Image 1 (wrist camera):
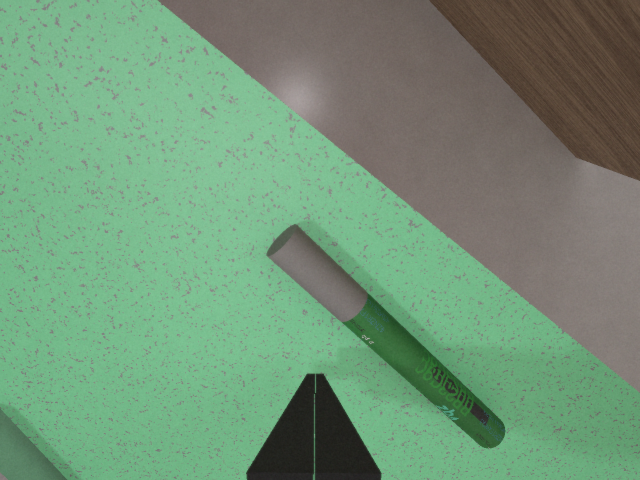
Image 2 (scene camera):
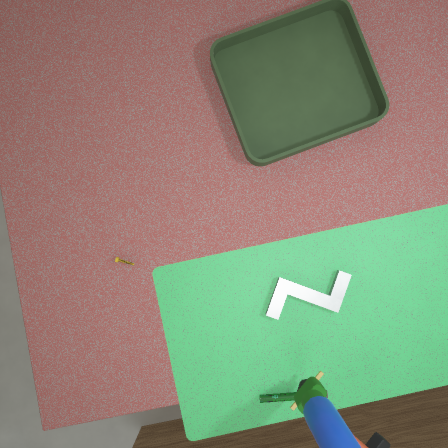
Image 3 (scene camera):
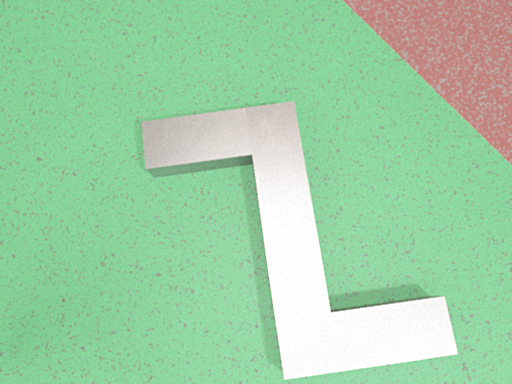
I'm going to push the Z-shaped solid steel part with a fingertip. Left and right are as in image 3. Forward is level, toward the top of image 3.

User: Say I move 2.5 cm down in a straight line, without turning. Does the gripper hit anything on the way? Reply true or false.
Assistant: true
